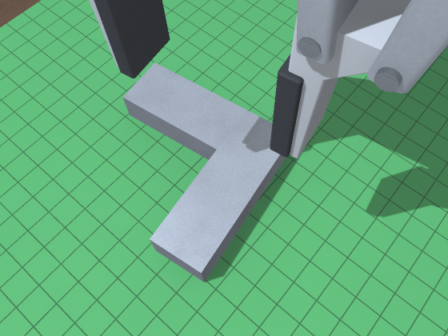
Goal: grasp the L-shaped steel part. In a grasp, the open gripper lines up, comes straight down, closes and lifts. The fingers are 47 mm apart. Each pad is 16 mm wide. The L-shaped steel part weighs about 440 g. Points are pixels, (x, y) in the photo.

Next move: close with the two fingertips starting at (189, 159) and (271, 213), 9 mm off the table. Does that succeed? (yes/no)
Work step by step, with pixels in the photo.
Way in: a finger hits the L-shaped steel part at (189, 134).
Answer: no
